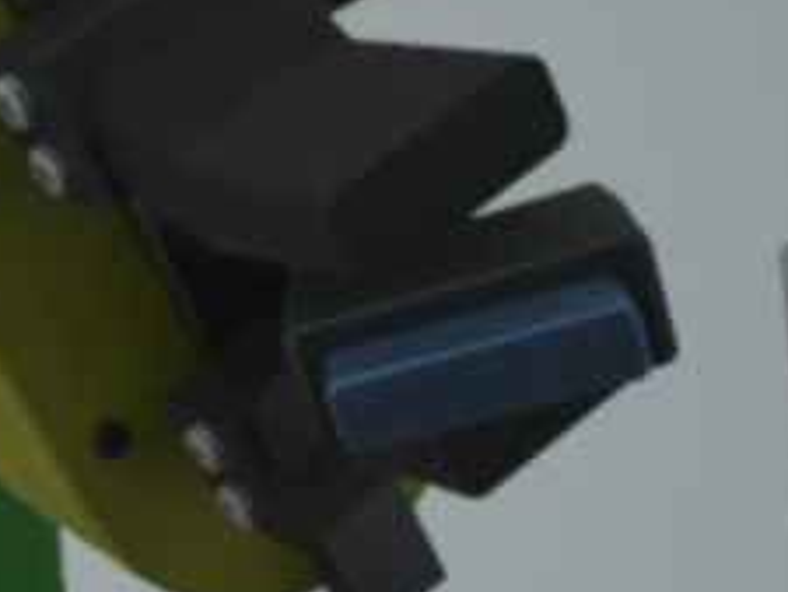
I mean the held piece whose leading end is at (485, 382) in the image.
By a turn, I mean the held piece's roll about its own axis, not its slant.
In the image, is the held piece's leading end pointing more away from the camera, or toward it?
Toward
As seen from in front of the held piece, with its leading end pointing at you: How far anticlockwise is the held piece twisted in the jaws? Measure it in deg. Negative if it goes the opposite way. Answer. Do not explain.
-7
